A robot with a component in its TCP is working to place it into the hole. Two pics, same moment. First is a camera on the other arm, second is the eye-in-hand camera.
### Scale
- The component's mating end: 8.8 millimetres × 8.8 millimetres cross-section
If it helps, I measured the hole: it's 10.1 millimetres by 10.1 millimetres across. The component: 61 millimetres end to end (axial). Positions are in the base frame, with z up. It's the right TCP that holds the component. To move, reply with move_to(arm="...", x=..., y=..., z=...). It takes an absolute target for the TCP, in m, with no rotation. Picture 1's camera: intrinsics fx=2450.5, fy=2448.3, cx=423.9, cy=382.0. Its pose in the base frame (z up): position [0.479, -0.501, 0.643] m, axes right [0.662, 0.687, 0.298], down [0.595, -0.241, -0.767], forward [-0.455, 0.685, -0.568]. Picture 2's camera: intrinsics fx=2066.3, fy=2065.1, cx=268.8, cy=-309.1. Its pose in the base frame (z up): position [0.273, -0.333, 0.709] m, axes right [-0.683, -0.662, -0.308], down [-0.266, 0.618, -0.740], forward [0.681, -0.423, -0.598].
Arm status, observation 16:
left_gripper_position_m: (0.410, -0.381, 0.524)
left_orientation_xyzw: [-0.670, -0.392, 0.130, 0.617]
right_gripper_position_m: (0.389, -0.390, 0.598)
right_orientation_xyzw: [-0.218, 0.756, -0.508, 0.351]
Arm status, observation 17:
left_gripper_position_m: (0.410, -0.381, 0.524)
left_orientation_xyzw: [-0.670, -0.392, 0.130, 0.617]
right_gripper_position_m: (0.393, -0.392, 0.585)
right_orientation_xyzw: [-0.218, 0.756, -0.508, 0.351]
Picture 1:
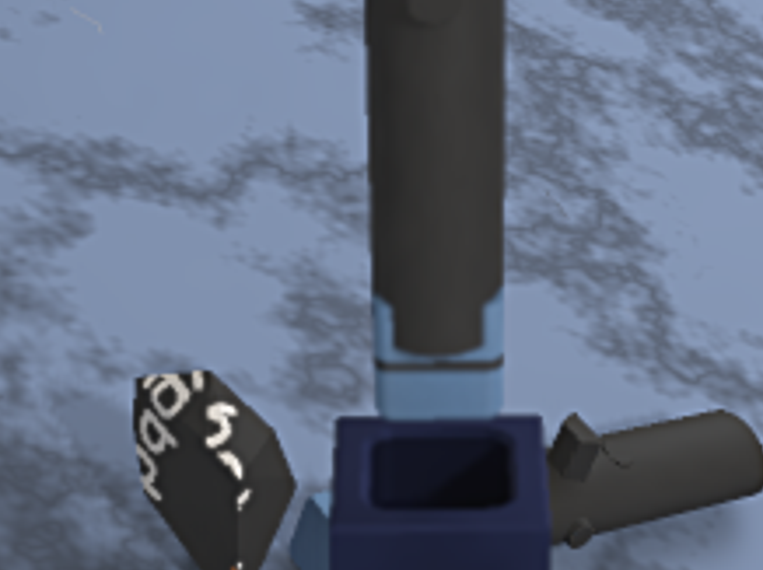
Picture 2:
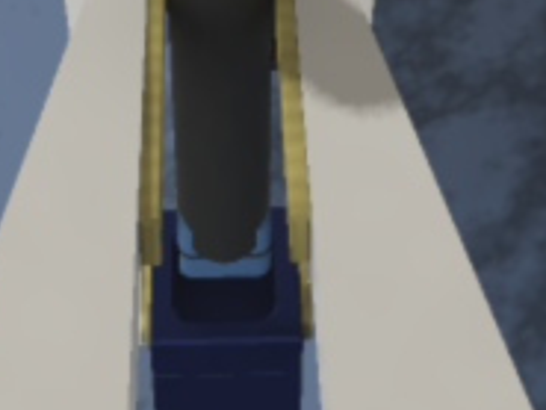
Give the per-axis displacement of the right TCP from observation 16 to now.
(0.004, -0.002, -0.013)

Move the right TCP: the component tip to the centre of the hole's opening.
move_to(arm="right", x=0.395, y=-0.391, z=0.579)

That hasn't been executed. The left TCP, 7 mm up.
move_to(arm="left", x=0.410, y=-0.381, z=0.531)
